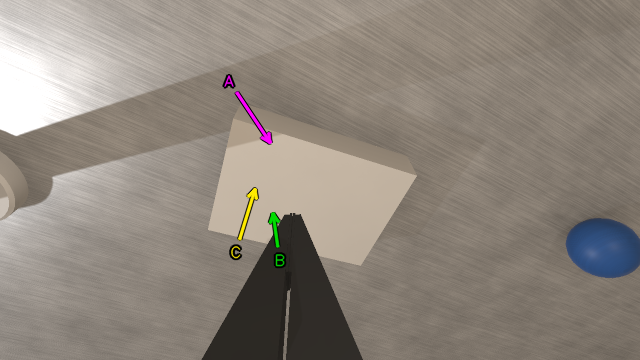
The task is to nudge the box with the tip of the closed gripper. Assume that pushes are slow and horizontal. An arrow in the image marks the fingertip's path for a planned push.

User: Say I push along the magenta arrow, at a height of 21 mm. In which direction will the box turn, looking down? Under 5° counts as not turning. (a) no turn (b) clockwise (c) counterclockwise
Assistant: c
